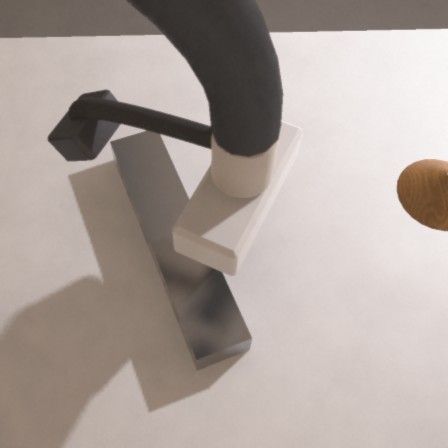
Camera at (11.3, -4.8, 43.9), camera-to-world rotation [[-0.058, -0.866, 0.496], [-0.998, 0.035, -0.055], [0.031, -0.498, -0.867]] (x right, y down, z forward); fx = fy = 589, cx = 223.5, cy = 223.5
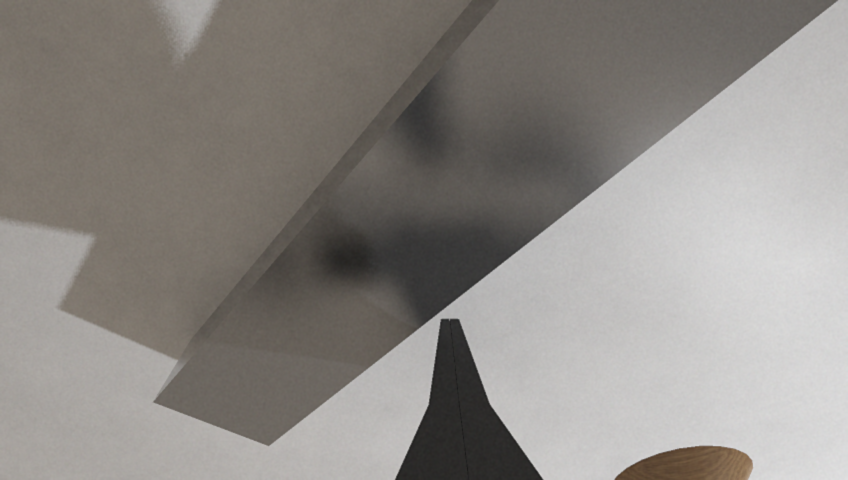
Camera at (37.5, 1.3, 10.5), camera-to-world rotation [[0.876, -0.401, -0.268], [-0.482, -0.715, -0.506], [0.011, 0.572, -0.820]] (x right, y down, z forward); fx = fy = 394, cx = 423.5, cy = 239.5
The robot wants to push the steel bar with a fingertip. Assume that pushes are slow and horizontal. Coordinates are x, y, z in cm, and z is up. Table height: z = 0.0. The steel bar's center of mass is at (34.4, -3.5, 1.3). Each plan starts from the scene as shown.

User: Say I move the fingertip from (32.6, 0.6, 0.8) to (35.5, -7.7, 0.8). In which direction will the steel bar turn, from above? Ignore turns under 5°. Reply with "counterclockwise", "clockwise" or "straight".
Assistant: counterclockwise

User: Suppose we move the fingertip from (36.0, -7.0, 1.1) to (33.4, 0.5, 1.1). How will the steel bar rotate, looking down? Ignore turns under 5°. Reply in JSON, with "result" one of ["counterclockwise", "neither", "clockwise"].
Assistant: {"result": "counterclockwise"}

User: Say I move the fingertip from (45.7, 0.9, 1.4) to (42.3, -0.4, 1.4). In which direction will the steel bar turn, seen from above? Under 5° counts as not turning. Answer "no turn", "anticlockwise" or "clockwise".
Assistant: no turn
